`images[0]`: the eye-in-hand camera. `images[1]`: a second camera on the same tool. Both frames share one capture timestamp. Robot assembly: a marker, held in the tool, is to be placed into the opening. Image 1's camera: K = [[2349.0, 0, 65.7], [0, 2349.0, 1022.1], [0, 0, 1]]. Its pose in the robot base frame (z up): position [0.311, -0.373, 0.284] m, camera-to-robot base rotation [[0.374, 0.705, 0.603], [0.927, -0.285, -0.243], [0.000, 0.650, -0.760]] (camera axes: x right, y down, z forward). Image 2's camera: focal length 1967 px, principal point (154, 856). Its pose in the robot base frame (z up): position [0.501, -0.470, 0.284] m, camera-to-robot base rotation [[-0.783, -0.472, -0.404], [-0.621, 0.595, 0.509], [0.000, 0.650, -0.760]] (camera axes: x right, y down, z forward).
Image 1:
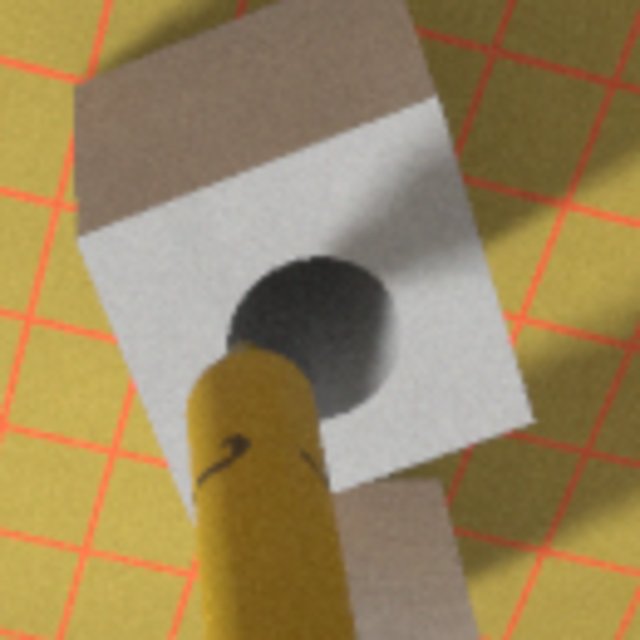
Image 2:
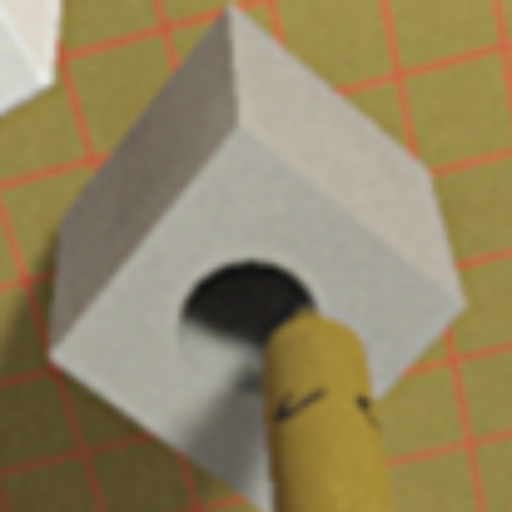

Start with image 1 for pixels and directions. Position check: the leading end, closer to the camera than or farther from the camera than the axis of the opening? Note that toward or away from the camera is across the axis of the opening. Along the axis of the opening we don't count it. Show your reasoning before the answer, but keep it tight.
Image 1: leading end at (241, 342), opening at (313, 341)
Image 2: leading end at (305, 307), opening at (249, 328)
Let g be the gap along the axis, d the offset away from image 1's camera, and s the offset to the right in image 1
s ≈ -7.6 mm
In image 1 it looks -1.6 mm out along the axis: 0.42 g + 0.91 d + 0.03 s = -1.6
In image 2 it looks -1.8 mm out along the axis: 0.43 g - 0.74 d + 0.52 s = -1.8
Solving: g = 1.3 mm, d = -2.1 mm
Final answer: closer
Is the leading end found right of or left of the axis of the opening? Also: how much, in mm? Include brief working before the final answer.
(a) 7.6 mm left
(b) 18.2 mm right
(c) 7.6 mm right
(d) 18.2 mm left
Leading end at (241, 342), opening at (313, 341)
Gap along the axis ≈ 1.4 mm
Pushed straight in, it lands at (240, 336)
Its miss has a component of 71.8 px left
Scale that way ≈ 9.47 px/mm
Offset = 71.8 / 9.47 = 7.6 mm
Final answer: a
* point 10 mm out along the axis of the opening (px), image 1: (321, 382)
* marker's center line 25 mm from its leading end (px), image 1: (255, 451)
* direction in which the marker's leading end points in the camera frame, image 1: [0.00, -0.65, 0.76]
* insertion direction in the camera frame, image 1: [0.00, -0.65, 0.76]
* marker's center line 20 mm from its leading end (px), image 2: (315, 380)
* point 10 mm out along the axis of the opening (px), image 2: (251, 363)
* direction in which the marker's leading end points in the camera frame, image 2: [0.00, -0.65, 0.76]
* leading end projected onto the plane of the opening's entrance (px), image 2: (305, 303)
